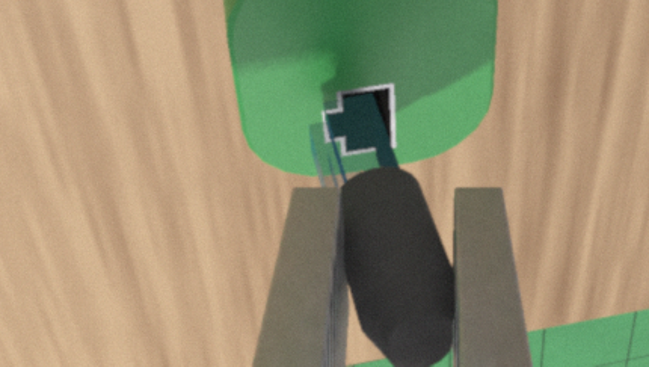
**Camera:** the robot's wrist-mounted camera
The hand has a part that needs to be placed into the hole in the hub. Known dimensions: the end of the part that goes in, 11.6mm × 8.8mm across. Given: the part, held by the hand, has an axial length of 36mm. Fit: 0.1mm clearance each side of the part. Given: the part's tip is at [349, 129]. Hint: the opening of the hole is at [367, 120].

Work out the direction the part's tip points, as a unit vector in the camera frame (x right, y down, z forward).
[-0.27, -0.56, 0.78]
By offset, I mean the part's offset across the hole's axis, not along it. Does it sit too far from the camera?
No.
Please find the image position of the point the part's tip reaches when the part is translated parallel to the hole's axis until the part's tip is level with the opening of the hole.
[343, 101]
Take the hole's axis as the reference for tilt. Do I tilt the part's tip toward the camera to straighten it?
Yes.
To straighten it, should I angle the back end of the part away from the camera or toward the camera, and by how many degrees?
Away from the camera, 4 degrees
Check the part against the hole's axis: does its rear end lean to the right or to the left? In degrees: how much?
Right, 4 deg
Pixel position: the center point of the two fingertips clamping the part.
[399, 251]
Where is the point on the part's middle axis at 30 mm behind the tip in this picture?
[407, 302]
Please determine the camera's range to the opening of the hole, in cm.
15.1 cm
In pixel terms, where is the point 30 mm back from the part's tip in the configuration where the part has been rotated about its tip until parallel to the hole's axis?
[389, 318]
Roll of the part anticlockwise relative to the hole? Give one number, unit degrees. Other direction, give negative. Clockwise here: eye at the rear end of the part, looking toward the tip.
0
